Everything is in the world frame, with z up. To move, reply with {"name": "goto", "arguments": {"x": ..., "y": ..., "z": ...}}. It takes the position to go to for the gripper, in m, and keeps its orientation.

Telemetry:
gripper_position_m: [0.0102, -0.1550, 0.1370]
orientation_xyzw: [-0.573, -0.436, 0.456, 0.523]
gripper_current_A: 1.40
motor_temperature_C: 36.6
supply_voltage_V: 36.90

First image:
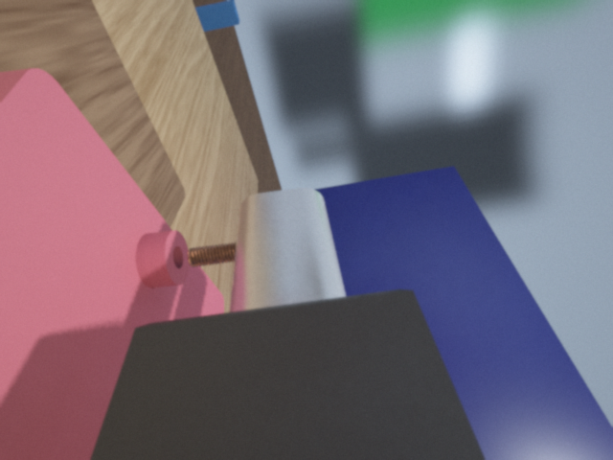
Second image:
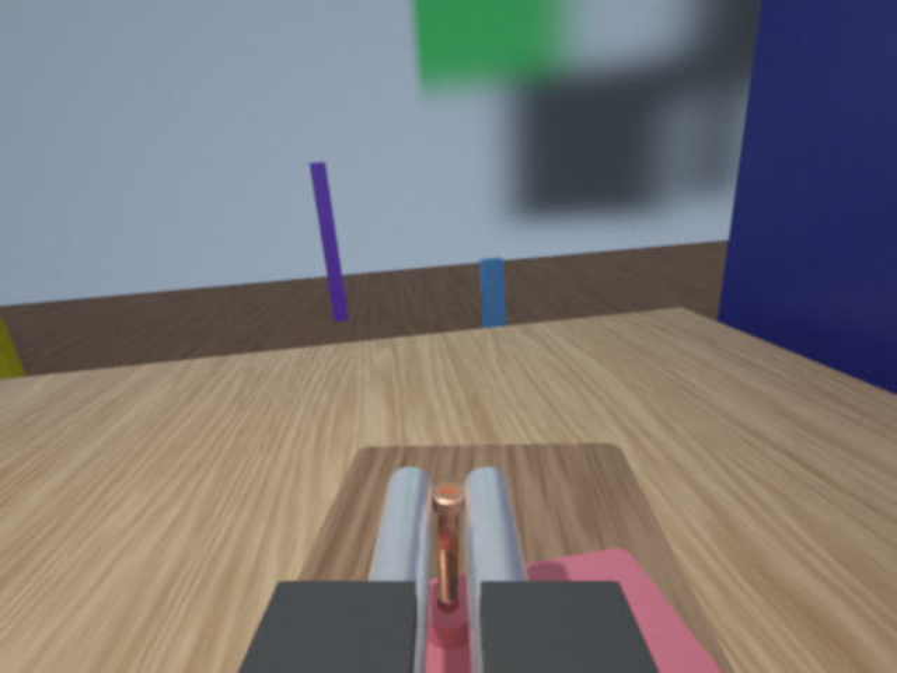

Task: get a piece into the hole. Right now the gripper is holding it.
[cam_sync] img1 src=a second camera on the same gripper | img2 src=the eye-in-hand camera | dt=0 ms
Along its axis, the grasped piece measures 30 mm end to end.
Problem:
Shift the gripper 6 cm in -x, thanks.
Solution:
{"name": "goto", "arguments": {"x": -0.0498, "y": -0.1550, "z": 0.1370}}
